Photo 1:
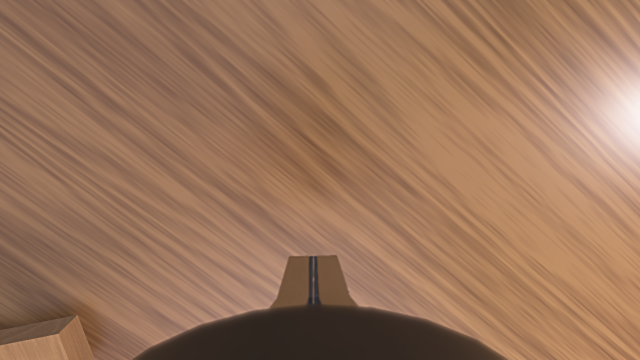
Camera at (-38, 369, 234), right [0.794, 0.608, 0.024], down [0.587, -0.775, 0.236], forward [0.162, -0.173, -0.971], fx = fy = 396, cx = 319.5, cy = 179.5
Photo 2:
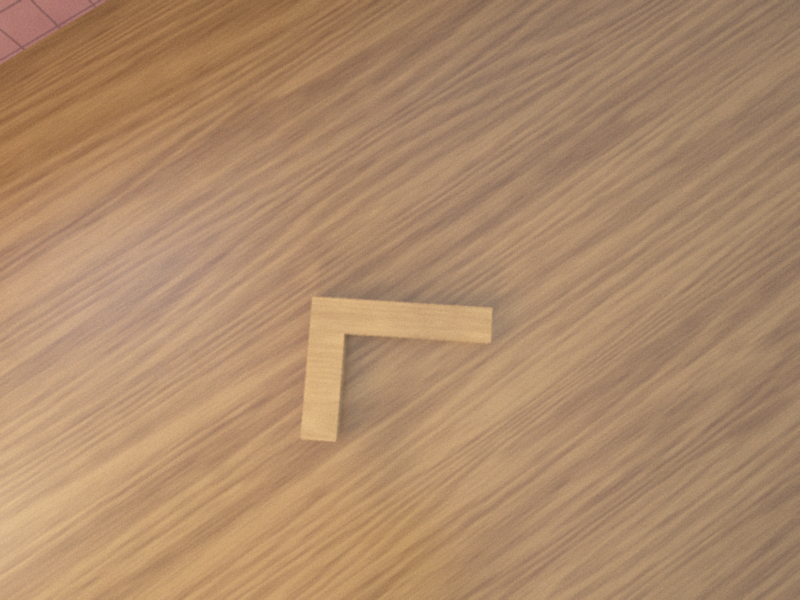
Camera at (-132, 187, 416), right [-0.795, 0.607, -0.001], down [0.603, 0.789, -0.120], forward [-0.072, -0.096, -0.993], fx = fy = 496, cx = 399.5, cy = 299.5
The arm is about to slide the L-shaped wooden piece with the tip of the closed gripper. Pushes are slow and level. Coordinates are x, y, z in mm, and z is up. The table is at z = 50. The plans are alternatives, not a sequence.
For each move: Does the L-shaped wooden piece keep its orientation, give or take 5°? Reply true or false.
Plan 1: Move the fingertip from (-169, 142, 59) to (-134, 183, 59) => false
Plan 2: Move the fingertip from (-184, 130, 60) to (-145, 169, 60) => false
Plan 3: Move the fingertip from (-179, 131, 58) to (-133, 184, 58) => false
